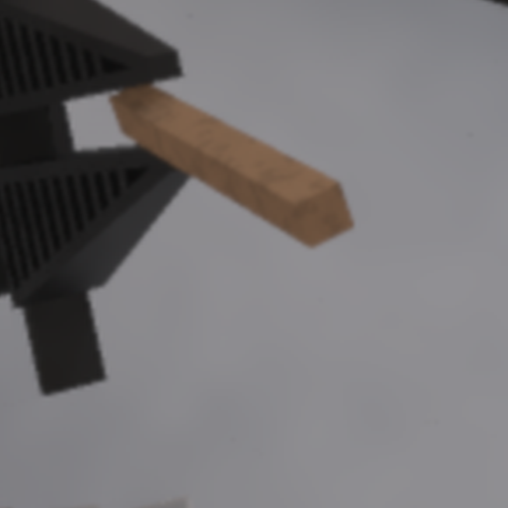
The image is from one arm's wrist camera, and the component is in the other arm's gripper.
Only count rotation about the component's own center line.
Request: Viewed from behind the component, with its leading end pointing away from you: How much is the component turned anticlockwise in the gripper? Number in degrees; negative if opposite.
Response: -14

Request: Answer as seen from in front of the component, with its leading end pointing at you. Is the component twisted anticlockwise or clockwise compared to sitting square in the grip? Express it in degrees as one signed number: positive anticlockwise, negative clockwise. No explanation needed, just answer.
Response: 14

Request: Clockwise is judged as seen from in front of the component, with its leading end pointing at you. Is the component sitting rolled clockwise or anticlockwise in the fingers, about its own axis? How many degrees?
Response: anticlockwise, 14 deg
